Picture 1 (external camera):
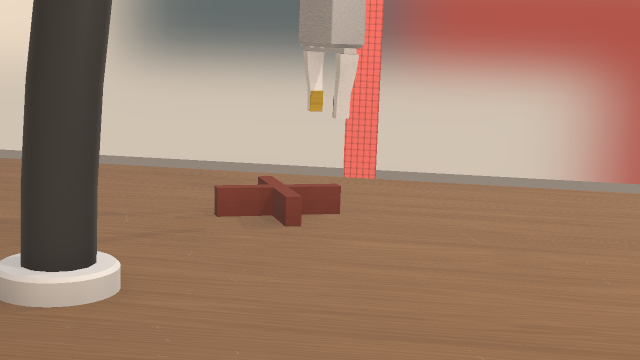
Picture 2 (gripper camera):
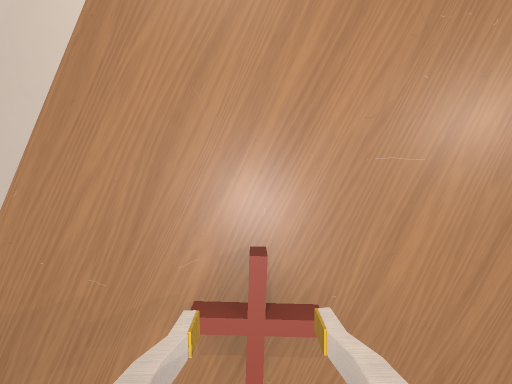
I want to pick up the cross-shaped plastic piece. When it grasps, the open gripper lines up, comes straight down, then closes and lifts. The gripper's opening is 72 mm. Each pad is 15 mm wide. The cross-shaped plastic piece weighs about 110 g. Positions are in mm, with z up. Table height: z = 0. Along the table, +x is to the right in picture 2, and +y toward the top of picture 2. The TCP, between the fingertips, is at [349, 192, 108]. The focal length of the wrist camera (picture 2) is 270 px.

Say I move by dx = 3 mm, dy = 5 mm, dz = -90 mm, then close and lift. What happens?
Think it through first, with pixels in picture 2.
Open fingertips: [221, 262] and [297, 261]
Their height above the table: 18 mm
Way in: clear.
The fingers overlap it by 13 mm from their tips.
Width at the pads: 16 mm
Once gripped, the pads press on it head-on.
Weight: about 110 g
Center of mass: [256, 318], 58 mm horizontally from the middle of where it's gripped
The pads can hold that.
Answer: It's held firmly, and lifts cleanly.

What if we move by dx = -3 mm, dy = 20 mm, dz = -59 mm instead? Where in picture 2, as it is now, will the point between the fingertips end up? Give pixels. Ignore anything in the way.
[252, 257]

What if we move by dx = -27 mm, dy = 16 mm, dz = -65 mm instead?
[224, 260]
